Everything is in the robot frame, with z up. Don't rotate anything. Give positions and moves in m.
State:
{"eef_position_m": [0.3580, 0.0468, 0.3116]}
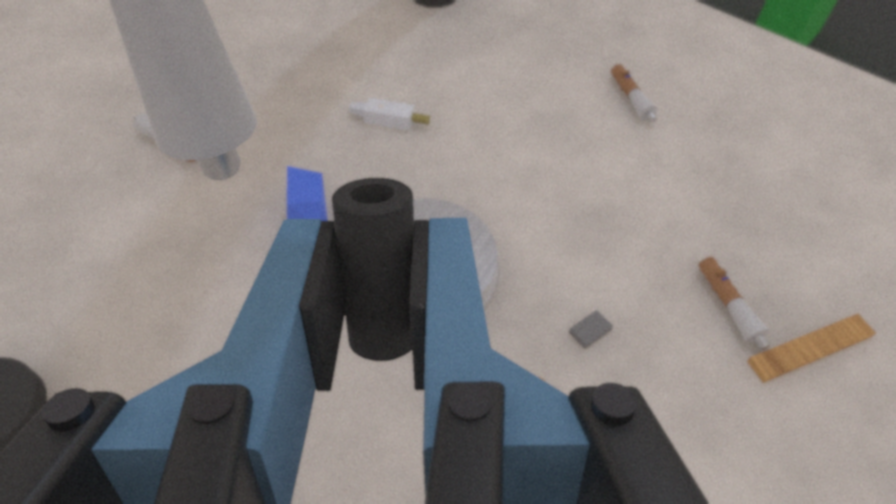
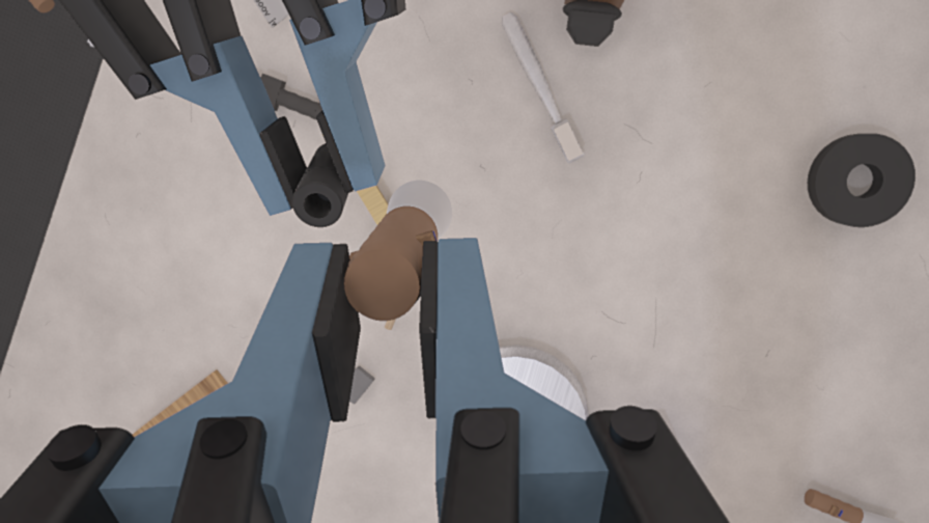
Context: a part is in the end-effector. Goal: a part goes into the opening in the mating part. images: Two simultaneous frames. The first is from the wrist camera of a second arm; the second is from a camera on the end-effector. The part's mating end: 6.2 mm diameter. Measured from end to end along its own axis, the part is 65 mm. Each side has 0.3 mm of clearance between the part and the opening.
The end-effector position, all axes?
[0.3580, 0.0468, 0.3116]
